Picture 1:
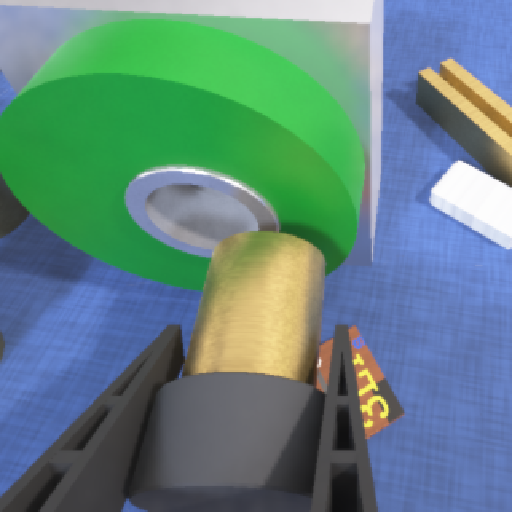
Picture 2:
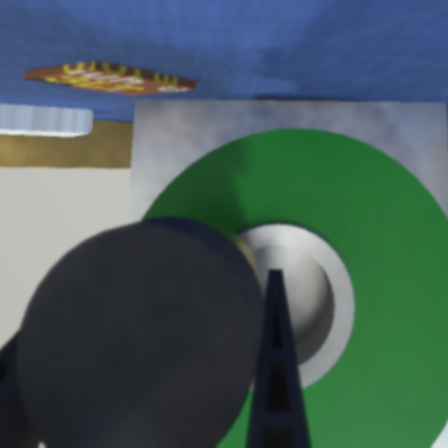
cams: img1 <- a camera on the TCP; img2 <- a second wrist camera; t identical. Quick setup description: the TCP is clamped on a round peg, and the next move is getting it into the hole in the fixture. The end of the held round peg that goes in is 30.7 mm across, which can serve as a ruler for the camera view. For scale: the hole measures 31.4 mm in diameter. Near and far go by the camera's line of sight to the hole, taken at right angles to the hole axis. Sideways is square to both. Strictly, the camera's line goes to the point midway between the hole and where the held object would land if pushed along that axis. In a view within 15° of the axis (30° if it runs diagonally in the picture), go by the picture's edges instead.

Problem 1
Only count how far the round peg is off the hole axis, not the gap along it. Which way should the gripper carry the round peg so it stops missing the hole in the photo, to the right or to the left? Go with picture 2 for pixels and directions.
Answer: It should carry it to the right.
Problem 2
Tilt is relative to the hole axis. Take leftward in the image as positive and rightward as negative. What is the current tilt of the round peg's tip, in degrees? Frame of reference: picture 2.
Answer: -5°
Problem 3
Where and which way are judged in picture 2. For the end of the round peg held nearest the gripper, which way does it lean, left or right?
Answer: left
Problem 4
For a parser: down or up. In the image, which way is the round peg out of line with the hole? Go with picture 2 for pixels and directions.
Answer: up
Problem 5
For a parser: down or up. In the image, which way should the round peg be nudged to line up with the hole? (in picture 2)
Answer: down
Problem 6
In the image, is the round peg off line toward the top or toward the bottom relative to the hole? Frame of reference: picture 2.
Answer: Toward the top
